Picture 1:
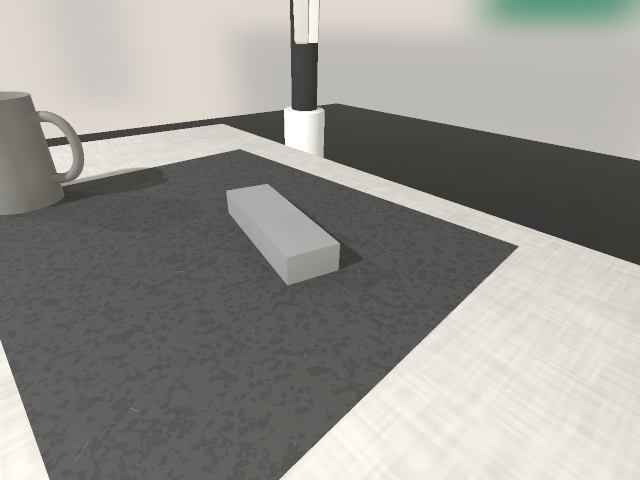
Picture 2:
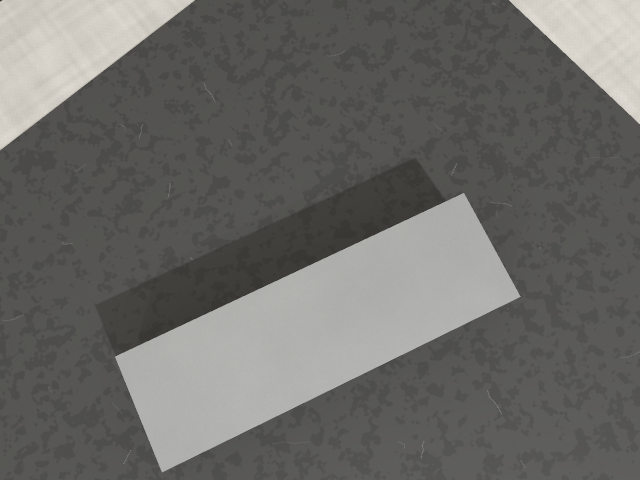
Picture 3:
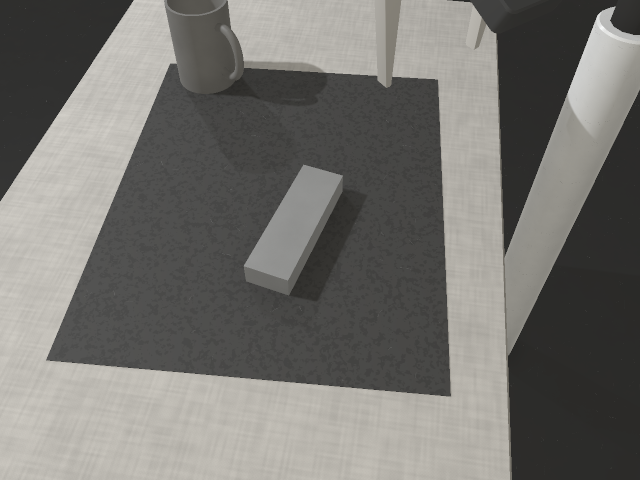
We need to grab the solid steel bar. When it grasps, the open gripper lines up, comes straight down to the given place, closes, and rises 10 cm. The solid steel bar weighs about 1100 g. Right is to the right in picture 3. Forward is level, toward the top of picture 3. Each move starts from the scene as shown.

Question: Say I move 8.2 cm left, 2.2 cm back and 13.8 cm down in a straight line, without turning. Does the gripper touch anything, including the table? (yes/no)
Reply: yes

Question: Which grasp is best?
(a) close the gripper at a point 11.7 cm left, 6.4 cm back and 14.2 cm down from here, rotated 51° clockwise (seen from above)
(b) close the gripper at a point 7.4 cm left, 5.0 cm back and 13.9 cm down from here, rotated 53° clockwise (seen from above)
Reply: (a)

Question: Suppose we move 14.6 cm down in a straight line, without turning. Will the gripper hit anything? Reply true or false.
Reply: false

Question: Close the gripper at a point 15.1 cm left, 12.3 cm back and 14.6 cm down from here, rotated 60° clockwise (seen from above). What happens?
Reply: It swings in the fingers, since they grip too far from its center of mass.

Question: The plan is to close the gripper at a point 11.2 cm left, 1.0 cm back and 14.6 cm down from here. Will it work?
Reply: No

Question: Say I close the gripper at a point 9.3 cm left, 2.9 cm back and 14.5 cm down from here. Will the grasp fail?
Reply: Yes.
